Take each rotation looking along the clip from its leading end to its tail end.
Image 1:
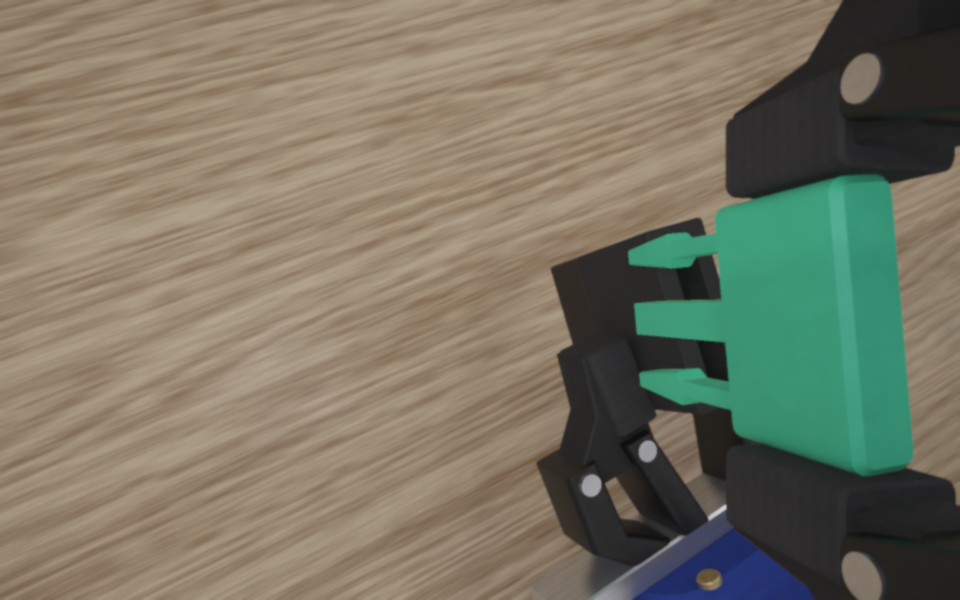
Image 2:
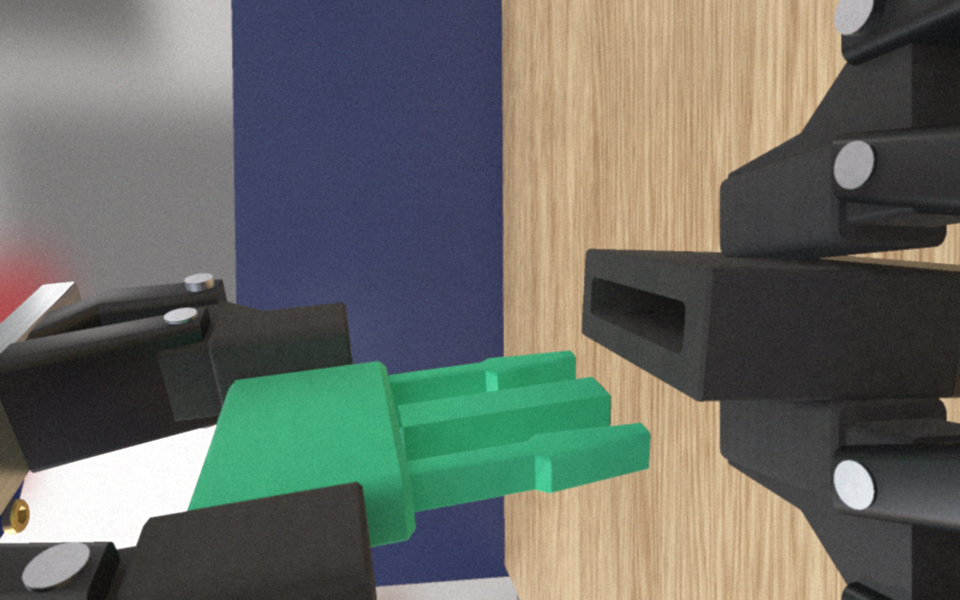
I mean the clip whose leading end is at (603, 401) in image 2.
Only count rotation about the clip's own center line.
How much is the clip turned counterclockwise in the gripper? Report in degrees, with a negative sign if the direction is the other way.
-6
